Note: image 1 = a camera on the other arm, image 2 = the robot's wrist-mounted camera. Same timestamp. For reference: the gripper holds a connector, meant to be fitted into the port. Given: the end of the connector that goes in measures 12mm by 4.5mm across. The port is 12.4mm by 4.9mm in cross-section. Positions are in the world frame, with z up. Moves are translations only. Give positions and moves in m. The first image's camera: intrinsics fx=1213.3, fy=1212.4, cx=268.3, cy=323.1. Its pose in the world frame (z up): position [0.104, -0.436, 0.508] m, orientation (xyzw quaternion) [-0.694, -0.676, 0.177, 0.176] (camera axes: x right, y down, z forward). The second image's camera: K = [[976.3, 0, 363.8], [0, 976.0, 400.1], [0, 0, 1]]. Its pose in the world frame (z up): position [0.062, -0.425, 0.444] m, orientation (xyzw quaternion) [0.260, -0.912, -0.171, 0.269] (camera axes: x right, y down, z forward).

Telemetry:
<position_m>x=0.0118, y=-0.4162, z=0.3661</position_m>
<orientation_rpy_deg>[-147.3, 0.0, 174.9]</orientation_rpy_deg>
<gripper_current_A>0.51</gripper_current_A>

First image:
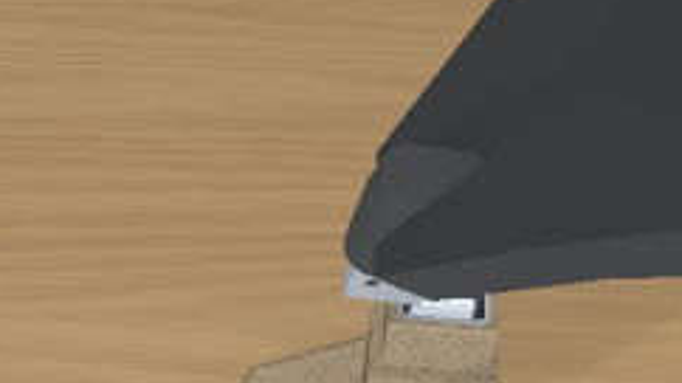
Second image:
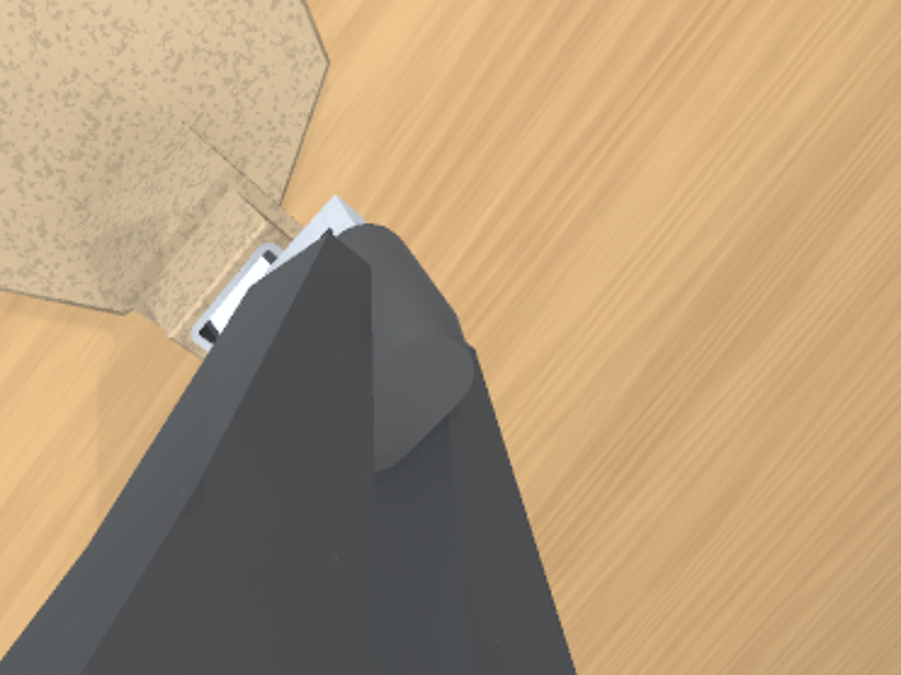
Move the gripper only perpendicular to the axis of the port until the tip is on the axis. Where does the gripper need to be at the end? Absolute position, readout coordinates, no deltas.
x=0.0140, y=-0.4067, z=0.3661
